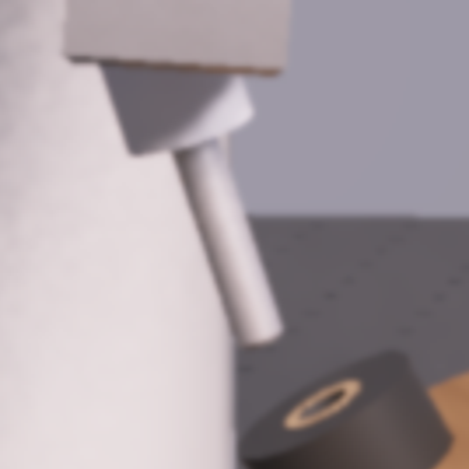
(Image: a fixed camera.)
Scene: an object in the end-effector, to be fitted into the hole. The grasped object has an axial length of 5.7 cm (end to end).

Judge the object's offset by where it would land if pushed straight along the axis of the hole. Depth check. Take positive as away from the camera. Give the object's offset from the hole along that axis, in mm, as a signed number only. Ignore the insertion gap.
+3

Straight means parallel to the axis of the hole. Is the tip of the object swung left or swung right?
It's swung left.

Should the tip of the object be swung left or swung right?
It should be swung right.
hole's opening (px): (322, 404)
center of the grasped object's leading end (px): (260, 342)
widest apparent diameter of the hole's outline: 56 px
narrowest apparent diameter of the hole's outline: 14 px
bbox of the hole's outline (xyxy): [298, 389, 347, 419]
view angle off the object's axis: 76 degrees
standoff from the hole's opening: 0.006 m
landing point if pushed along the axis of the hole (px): (297, 407)
